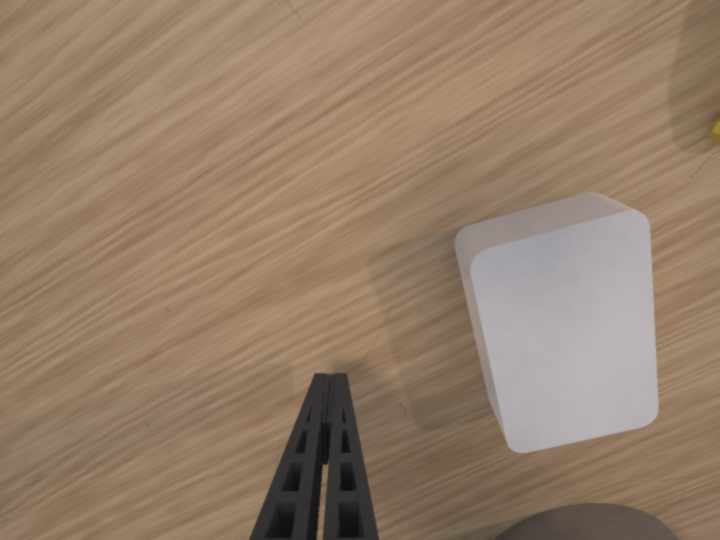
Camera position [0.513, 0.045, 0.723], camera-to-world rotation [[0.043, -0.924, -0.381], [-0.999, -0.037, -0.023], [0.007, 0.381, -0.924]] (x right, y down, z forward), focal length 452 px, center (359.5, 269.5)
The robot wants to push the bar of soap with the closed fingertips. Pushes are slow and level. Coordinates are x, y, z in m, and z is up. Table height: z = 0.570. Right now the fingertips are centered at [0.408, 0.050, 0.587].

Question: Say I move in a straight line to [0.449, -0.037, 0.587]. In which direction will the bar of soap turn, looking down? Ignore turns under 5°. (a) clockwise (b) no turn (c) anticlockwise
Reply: a

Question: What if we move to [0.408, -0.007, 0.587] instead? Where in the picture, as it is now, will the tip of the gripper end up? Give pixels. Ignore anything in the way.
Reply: [485, 398]
